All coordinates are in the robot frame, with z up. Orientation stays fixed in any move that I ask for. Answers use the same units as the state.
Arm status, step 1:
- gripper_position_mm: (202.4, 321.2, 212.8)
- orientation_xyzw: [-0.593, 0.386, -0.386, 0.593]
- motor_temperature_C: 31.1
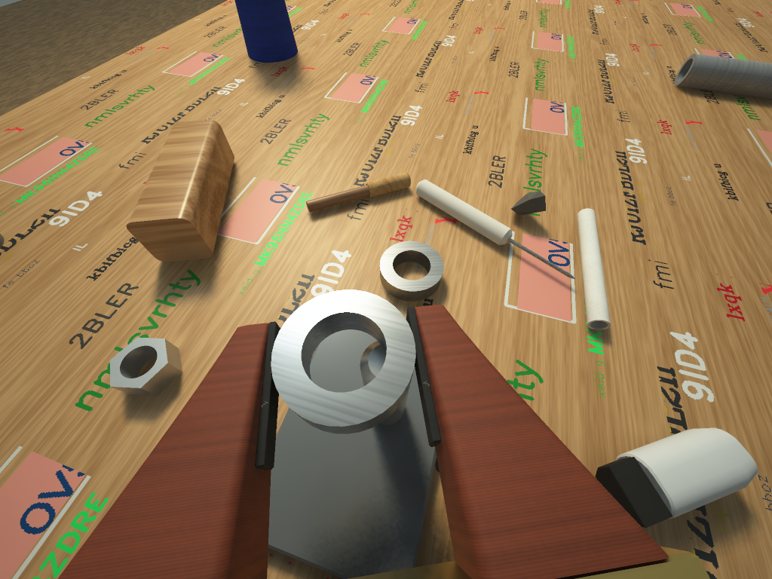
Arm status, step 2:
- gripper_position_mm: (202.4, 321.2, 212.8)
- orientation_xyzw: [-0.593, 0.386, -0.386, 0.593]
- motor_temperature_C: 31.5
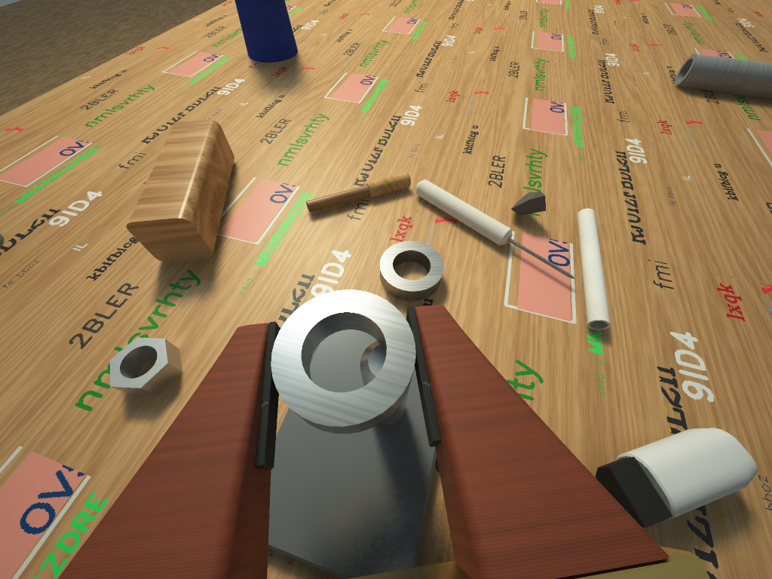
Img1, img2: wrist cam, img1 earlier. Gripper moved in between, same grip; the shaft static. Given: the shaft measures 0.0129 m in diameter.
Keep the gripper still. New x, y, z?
(202.4, 321.2, 212.8)
